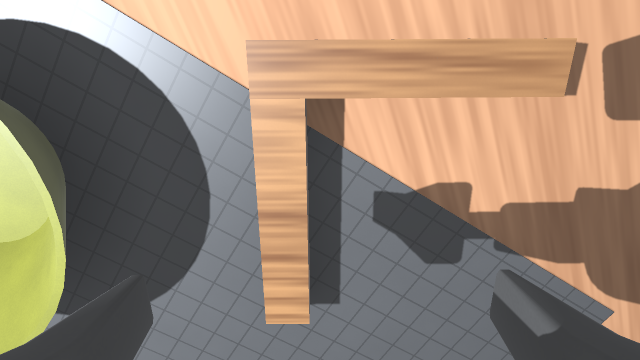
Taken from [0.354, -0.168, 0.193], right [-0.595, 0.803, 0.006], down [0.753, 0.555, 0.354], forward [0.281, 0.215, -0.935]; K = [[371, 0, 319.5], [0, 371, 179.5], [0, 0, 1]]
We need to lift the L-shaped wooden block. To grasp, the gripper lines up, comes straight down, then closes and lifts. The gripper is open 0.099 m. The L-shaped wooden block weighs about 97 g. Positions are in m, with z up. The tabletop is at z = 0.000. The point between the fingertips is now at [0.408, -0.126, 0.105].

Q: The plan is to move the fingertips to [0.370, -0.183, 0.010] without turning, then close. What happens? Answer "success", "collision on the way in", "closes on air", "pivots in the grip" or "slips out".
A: collision on the way in
